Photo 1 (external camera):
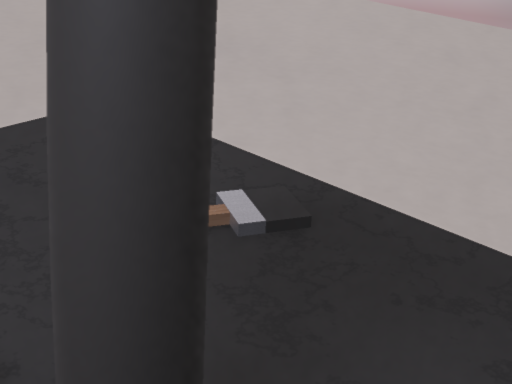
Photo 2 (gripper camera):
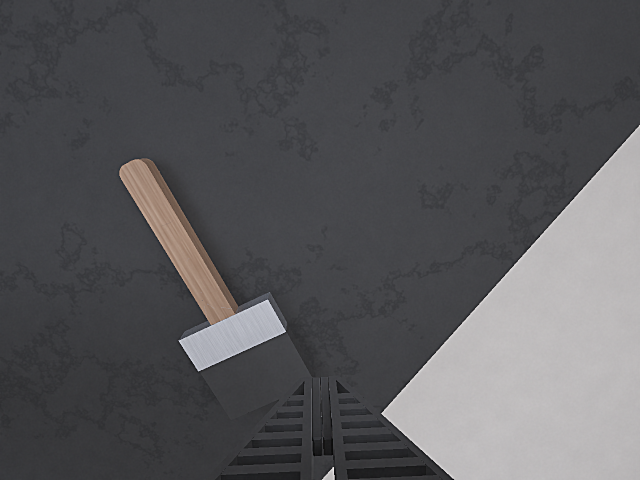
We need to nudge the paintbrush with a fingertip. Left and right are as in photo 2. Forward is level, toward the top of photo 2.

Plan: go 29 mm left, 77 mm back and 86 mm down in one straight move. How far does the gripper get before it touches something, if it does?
All the way
